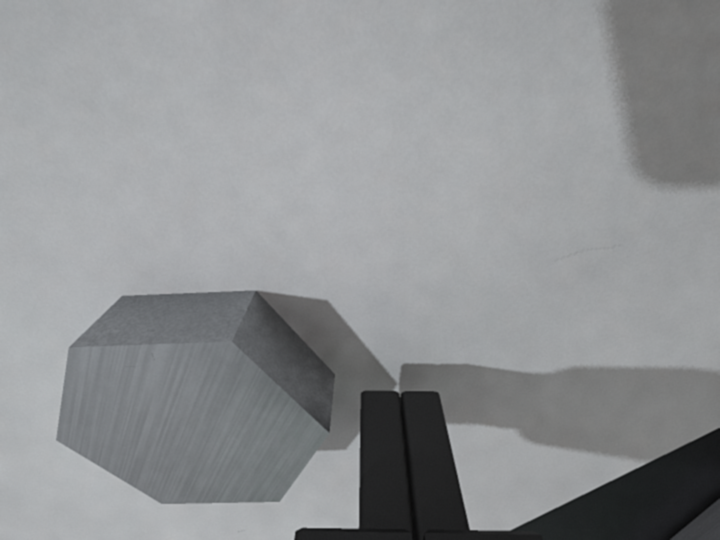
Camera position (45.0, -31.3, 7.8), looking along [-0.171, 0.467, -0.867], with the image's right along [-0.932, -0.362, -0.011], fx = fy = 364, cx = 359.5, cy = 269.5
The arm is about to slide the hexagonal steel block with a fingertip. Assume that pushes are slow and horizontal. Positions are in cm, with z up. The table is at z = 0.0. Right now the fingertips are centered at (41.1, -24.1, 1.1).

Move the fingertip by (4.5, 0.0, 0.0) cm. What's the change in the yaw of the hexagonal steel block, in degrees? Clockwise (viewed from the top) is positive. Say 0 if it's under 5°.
-29

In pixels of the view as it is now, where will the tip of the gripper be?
(233, 361)

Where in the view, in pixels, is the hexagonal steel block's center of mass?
(205, 404)

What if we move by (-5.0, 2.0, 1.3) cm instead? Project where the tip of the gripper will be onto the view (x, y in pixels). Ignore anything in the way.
(531, 533)

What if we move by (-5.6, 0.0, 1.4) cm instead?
(598, 508)
